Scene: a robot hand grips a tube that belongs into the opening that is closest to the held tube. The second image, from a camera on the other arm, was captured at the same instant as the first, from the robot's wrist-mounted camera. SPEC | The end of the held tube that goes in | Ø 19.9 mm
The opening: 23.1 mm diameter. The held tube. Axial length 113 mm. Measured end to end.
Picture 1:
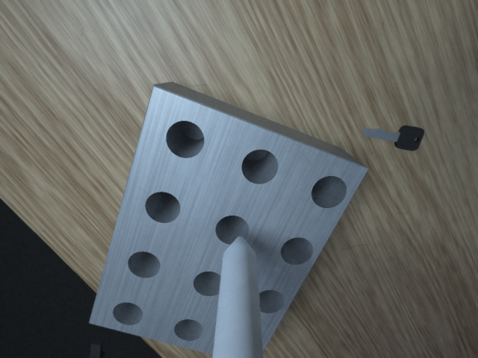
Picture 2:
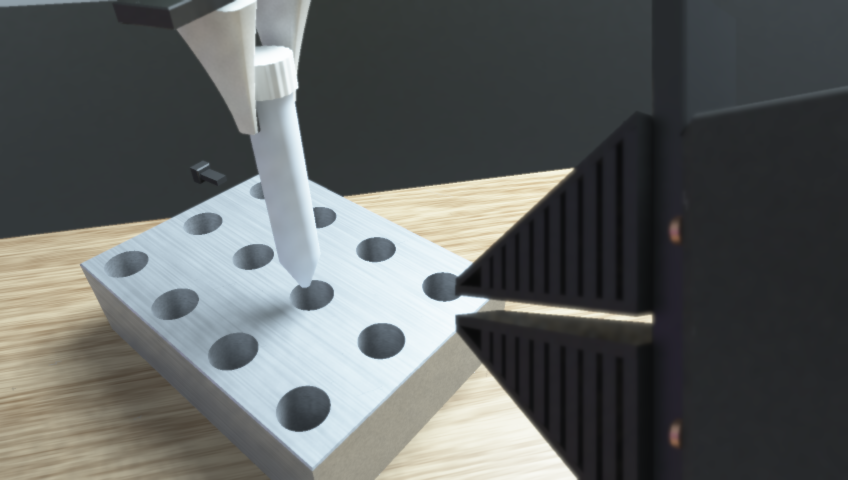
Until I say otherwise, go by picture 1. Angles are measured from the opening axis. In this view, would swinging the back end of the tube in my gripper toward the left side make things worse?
Yes

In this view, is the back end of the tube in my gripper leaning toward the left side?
Yes

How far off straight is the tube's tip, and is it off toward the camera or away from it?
3°, toward the camera

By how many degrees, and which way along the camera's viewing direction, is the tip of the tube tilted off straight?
3° toward the camera

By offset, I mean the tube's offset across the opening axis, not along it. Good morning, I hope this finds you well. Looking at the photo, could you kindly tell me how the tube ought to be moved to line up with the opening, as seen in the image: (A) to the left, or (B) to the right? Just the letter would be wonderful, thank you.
A
